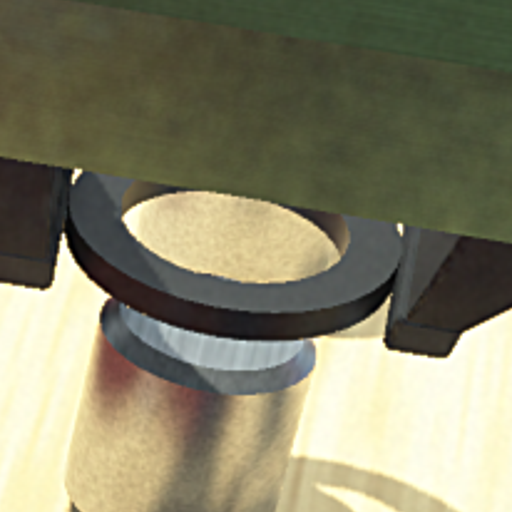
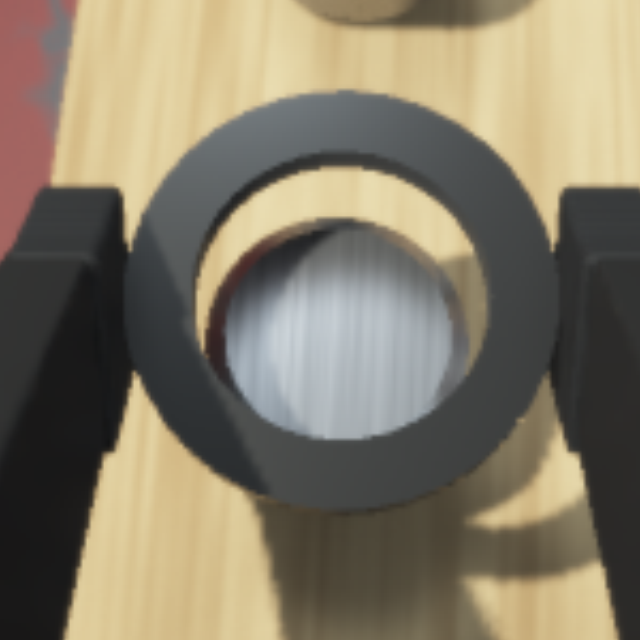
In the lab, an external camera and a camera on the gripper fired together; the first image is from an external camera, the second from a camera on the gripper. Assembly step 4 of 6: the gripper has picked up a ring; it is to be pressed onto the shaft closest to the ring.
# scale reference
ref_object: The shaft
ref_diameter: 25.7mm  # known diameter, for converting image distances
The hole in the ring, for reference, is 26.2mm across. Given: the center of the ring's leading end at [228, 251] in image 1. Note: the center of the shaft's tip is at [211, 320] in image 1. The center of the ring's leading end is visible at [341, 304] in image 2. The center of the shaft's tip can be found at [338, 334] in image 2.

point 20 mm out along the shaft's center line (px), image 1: [249, 170]
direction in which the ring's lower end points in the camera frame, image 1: [-0.07, 0.79, 0.61]
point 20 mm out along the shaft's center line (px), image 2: [346, 263]
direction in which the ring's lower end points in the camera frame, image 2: [0.00, 0.33, 0.94]
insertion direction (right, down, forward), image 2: [-0.04, 0.37, 0.93]
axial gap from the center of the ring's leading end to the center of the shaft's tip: 9 mm
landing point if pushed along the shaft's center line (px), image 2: [337, 334]
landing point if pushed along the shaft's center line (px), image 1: [211, 320]
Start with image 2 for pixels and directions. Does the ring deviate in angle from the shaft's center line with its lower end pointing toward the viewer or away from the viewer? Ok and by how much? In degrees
away, 2°
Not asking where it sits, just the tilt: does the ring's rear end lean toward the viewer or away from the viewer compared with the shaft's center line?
toward
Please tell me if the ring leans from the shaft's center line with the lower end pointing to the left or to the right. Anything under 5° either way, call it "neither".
neither
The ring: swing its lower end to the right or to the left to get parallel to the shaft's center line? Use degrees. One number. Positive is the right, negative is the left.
-2
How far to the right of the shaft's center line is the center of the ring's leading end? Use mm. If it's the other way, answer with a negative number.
0
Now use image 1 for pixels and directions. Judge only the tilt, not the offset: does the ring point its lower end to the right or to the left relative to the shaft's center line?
right
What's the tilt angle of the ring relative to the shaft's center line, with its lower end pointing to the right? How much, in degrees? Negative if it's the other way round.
2
